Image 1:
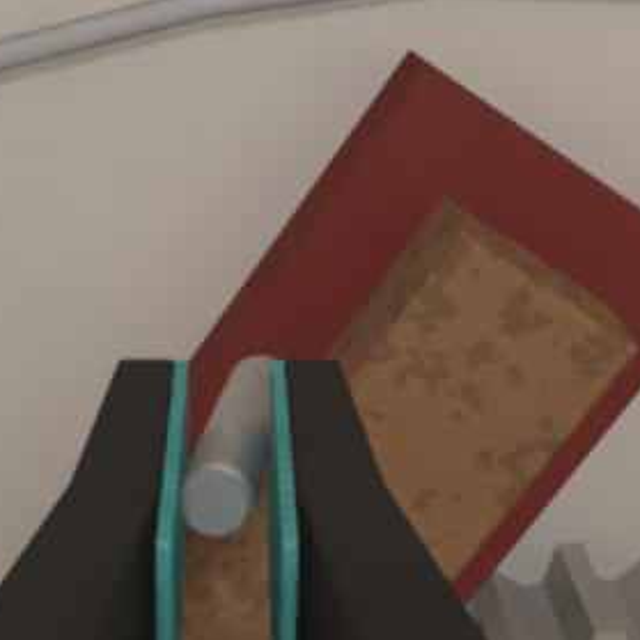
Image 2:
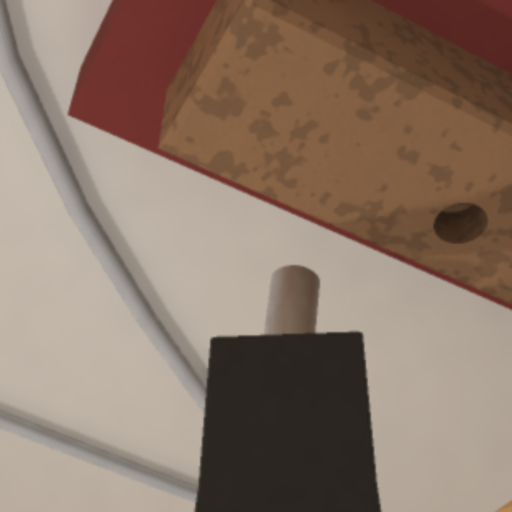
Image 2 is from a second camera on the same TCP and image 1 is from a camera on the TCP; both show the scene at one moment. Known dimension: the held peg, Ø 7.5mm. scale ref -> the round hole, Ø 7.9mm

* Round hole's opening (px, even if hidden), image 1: (319, 557)
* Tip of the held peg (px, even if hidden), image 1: (261, 384)
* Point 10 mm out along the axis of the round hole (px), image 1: (324, 602)
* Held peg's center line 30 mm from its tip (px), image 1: (222, 480)
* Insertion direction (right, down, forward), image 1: [-0.07, -0.31, 0.95]
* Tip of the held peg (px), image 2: (295, 278)
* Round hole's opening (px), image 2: (460, 223)
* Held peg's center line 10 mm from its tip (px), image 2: (289, 330)
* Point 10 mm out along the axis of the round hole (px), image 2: (470, 269)
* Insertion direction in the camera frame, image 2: [0.03, -0.69, 0.72]
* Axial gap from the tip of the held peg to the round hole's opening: 1.9 mm
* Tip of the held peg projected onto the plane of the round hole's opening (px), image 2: (295, 269)
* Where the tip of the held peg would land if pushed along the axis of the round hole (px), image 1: (261, 378)
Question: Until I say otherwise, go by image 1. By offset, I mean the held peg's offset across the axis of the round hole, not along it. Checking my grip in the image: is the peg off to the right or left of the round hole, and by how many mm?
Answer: Left, 5.4 mm
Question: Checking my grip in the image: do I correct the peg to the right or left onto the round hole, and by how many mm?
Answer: Right, 5.4 mm
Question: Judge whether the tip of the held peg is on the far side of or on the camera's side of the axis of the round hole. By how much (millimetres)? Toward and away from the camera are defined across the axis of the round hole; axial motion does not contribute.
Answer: Camera's side, 25.2 mm
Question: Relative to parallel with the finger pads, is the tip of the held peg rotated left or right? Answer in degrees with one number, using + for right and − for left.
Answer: 8
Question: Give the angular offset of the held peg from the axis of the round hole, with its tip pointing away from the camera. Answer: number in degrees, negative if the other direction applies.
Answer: 7
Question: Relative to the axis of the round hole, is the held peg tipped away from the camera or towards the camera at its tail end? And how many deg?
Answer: Towards, 7 degrees
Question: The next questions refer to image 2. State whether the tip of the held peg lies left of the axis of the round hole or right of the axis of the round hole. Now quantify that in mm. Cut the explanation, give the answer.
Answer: Left, 25.2 mm
